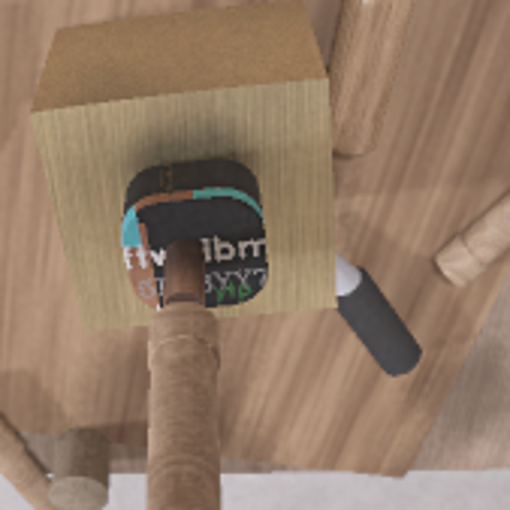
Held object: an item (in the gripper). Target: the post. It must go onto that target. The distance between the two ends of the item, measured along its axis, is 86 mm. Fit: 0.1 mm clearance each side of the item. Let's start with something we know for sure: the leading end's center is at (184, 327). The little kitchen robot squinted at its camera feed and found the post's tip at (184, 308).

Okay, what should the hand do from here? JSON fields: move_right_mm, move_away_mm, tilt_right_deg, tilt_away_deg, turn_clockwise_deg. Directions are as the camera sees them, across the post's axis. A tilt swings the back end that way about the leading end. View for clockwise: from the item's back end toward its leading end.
{"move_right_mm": 0.1, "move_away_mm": 0.0, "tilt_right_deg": 0, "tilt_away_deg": 0, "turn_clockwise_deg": 0}

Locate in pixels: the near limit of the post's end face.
(184, 291)

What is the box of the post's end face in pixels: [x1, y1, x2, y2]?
[162, 291, 205, 325]

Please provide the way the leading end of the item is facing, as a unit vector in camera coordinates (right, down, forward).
[0.01, -0.71, 0.70]

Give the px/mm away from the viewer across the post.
3.8

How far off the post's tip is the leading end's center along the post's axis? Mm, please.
6.1 mm

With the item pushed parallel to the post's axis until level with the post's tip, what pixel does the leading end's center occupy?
(184, 308)

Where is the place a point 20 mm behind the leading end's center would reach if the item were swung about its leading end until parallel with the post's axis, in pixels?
(183, 396)

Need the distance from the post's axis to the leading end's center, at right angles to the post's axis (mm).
0.1 mm
